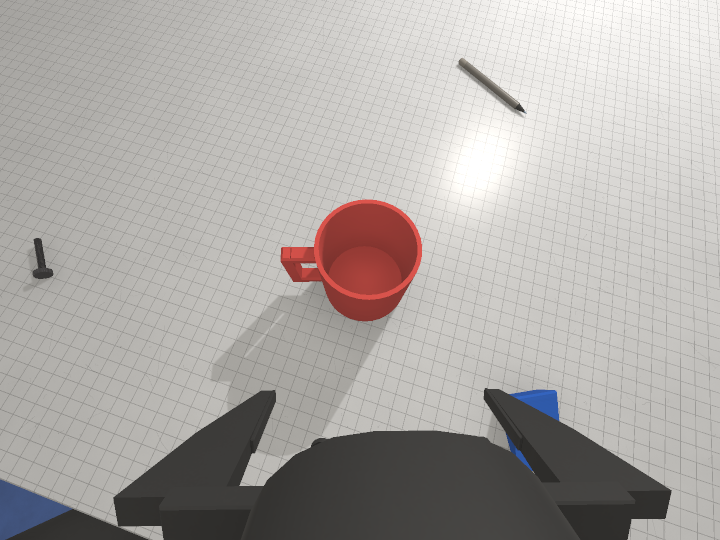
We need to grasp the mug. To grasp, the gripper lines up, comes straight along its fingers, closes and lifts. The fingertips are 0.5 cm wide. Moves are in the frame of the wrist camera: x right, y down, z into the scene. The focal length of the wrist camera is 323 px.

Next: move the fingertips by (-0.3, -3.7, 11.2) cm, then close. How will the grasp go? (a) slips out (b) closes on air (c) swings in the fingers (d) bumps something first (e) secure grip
a
